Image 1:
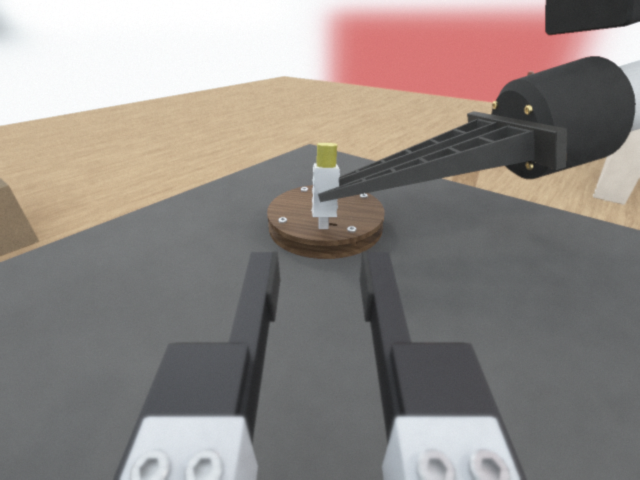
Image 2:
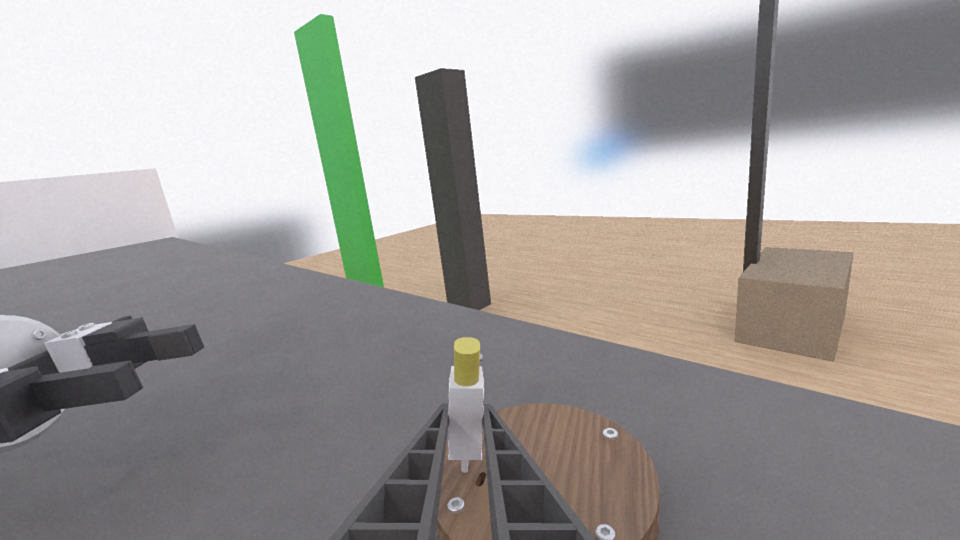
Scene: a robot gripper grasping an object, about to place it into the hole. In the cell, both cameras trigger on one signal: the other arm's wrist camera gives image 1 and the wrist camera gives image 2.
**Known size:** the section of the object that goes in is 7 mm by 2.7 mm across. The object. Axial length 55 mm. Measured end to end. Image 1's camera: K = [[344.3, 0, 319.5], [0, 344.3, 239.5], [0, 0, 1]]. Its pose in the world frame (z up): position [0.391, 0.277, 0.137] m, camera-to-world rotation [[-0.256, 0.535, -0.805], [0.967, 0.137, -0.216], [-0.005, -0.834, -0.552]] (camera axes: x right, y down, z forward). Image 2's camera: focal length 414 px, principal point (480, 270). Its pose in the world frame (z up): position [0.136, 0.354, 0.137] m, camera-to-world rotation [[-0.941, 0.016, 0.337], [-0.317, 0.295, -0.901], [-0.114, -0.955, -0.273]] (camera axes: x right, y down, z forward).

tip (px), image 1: (323, 228)
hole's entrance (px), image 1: (332, 224)
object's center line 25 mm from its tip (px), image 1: (325, 192)
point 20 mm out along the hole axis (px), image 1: (332, 198)
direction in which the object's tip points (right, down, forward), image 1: [-0.04, 0.90, 0.43]
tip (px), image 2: (464, 466)
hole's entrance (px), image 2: (481, 479)
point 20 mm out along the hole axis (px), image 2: (475, 435)
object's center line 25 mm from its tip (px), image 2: (465, 414)
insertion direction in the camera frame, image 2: [0.11, 0.96, 0.27]
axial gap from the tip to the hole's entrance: 1.1 mm
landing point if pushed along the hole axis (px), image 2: (465, 468)
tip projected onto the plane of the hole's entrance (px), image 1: (323, 229)

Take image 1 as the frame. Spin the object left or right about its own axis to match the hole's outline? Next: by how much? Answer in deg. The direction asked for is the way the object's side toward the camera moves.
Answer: 20 degrees left

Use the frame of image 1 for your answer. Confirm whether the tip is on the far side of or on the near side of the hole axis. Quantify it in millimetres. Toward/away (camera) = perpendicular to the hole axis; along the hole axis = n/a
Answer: 7.1 mm to the near side

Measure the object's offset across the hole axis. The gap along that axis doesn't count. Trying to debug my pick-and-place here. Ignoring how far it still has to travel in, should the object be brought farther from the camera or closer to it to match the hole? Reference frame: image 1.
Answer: Farther

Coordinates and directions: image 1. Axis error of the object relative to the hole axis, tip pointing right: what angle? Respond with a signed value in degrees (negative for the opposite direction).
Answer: -2

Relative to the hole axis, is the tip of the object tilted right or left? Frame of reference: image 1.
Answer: left

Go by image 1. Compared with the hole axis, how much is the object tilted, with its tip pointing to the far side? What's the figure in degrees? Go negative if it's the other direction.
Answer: -8

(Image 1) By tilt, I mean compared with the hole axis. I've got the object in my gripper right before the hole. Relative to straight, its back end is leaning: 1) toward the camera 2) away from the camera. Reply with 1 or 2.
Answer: 2
